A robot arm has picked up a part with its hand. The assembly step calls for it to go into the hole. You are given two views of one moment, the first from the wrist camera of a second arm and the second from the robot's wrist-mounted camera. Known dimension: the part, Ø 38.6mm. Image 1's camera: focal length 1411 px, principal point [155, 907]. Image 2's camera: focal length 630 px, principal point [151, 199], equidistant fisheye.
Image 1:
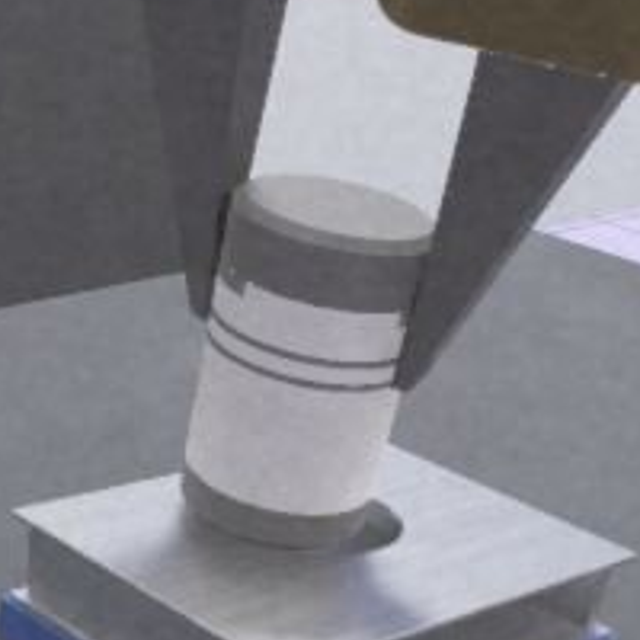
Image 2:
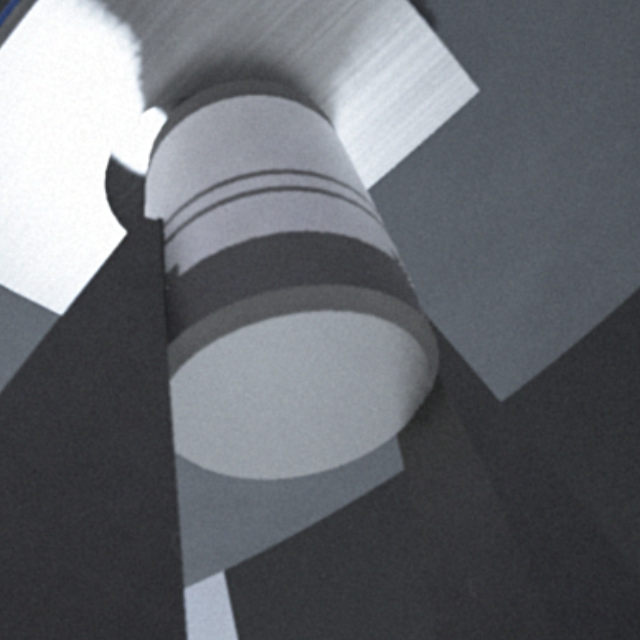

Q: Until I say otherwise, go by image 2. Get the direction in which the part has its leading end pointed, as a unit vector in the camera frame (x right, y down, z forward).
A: [0.00, -0.56, 0.83]
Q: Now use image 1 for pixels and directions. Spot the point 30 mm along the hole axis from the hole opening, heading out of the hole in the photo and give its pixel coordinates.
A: [331, 367]
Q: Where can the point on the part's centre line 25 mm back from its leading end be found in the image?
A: [297, 390]
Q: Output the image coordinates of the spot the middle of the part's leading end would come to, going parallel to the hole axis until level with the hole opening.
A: [269, 517]
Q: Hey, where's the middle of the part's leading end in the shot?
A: [270, 508]
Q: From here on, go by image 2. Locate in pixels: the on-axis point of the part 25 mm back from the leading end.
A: [262, 244]
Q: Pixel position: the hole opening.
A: [204, 182]
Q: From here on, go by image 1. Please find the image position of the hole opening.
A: [306, 513]
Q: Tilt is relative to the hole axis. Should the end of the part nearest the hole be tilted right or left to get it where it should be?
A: right
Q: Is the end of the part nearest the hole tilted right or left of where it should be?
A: left
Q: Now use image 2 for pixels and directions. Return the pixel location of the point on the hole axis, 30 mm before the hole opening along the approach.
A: [228, 288]
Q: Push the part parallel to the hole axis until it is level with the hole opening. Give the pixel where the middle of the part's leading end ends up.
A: [242, 160]
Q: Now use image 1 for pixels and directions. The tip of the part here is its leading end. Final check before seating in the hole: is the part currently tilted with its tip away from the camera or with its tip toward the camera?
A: It is tilted with its tip 4° away from the camera.
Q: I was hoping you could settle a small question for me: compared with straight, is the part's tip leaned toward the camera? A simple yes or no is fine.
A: No
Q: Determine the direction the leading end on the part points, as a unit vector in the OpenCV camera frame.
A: [-0.16, 0.74, 0.66]
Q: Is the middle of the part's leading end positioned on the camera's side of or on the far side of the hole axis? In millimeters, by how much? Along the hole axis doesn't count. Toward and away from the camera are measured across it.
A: 5 mm to the camera's side
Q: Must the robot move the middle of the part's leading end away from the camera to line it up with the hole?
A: Yes
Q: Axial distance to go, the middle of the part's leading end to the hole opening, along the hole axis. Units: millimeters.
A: 2 mm
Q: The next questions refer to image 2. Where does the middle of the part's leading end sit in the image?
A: [244, 166]
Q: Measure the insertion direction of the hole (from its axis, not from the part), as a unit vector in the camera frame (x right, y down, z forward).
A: [-0.07, -0.61, 0.79]
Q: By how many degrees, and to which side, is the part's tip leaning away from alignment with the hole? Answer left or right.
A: 3 degrees, right
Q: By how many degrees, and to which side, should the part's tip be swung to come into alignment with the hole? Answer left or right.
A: 3 degrees, left
